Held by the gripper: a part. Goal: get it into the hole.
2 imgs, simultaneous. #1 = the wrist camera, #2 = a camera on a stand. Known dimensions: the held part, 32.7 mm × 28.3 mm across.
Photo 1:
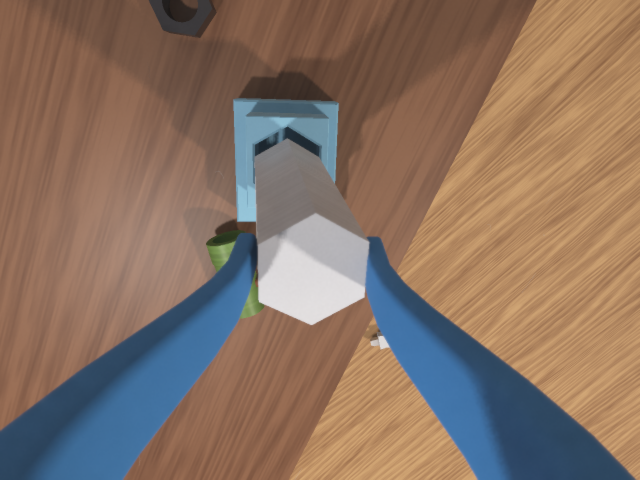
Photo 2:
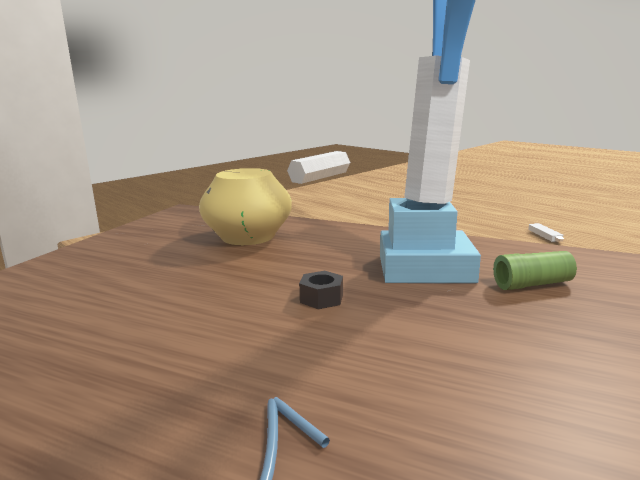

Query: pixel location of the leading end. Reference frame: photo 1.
[287, 175]

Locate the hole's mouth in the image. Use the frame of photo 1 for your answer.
[287, 164]

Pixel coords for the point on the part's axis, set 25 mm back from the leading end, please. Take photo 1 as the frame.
[291, 192]

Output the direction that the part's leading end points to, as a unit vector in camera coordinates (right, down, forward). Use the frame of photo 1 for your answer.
[-0.15, -0.40, 0.90]

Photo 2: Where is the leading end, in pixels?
[428, 199]

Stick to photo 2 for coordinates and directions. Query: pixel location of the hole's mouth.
[421, 204]

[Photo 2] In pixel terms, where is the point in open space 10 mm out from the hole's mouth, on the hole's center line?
[422, 189]

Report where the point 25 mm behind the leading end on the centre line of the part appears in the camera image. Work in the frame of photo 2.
[432, 162]

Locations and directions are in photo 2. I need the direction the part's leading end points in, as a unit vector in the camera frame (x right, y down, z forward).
[-0.06, 0.97, 0.25]

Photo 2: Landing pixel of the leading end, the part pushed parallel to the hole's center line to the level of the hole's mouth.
[427, 204]

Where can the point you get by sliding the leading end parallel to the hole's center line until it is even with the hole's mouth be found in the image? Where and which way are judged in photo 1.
[287, 173]

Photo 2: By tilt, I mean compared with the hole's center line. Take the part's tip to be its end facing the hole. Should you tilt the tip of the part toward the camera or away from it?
away

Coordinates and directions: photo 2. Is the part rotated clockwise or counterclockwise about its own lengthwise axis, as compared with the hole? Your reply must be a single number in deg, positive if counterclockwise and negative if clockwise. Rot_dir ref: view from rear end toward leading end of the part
0.0

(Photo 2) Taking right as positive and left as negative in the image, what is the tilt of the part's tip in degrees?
-3.7°

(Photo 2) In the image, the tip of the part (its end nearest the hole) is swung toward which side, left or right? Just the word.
left
